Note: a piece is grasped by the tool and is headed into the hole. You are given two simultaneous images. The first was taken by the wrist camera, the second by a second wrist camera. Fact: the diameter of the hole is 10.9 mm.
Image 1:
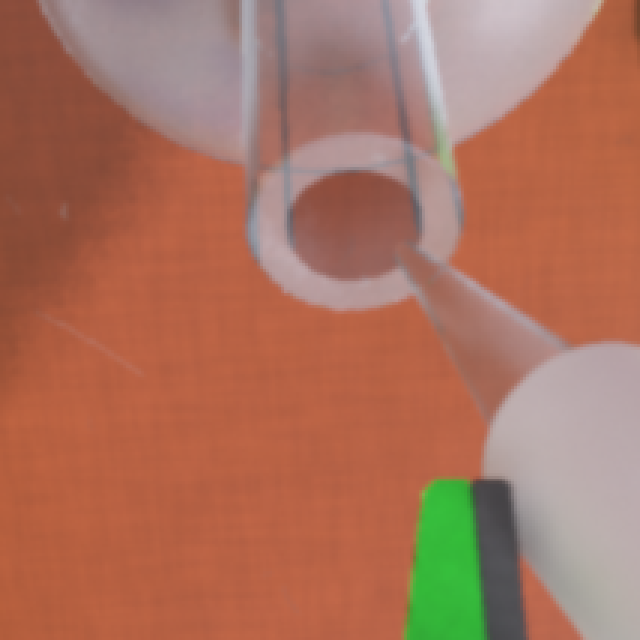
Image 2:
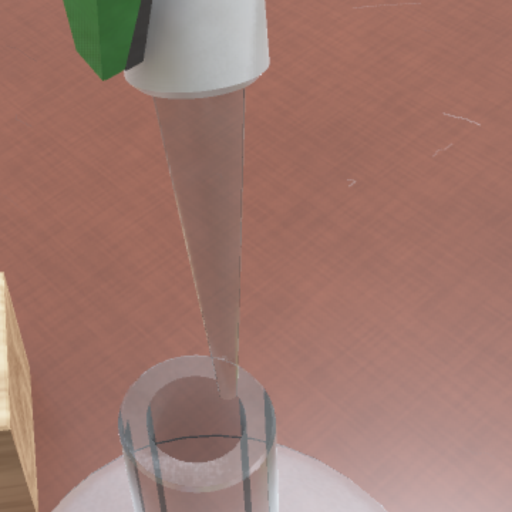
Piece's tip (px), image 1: [405, 252]
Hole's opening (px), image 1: [354, 226]
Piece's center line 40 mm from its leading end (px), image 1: [611, 471]
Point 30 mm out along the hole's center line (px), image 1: [382, 498]
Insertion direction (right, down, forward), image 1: [-0.01, -0.51, 0.86]
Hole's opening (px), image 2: [195, 418]
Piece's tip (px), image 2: [228, 394]
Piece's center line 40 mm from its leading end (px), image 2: [194, 47]
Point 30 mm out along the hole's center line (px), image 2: [174, 235]
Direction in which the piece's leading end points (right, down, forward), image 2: [0.14, 0.94, 0.32]
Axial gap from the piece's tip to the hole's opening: 2.0 mm
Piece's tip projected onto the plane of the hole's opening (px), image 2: [229, 405]
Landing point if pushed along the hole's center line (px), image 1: [403, 237]
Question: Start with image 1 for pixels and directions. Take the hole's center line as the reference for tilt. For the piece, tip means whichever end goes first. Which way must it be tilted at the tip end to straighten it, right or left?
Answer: right
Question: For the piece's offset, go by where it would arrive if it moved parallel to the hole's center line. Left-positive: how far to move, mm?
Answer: 3.7 mm
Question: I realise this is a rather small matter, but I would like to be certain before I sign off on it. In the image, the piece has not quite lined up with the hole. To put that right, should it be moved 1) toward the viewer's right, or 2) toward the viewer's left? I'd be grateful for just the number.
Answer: 2
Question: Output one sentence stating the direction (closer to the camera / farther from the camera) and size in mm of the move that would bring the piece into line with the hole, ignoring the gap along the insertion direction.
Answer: Move it 1.6 mm closer to the camera.
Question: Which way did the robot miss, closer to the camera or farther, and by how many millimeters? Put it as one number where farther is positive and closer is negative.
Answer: +1.6 mm
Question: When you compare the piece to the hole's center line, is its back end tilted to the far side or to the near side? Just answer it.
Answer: Near side
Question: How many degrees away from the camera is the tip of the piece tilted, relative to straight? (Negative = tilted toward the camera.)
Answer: 16°
